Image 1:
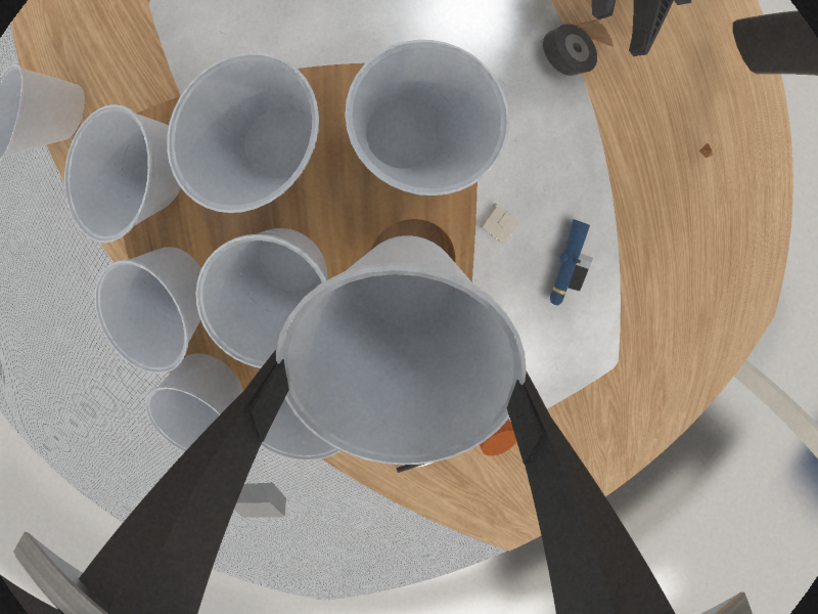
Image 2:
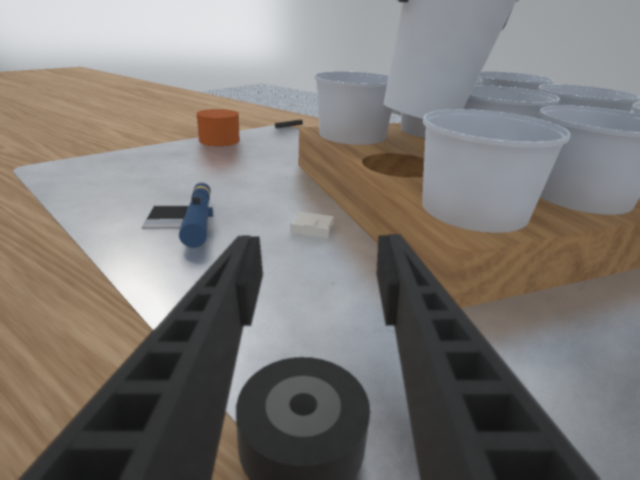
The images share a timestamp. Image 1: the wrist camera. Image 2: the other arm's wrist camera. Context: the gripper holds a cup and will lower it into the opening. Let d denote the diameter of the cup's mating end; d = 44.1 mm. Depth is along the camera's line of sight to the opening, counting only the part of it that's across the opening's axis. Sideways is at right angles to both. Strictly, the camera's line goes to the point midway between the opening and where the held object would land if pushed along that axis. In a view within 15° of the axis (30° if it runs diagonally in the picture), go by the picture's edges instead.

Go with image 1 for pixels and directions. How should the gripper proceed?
Tilt the cup's back end 10° right and 6° away from the camera, pivoting on its tip. Shift the cup 7.1 mm right and 3.8 mm away from the camera. Then push it straight in.
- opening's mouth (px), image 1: (412, 262)
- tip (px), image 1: (407, 284)
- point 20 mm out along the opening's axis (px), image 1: (420, 275)
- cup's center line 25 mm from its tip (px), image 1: (405, 309)
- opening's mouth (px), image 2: (400, 164)
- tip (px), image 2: (419, 113)
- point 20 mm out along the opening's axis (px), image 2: (404, 132)
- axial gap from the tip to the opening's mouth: 31.0 mm
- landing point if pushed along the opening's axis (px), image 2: (411, 163)
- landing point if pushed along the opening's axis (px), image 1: (398, 263)

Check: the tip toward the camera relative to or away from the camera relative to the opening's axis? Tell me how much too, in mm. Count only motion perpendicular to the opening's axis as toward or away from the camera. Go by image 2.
4.1 mm away

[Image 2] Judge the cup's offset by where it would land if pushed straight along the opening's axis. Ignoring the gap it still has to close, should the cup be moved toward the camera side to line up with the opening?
Yes

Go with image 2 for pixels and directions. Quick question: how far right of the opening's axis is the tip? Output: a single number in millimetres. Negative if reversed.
7.0

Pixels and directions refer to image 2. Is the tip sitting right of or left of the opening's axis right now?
right
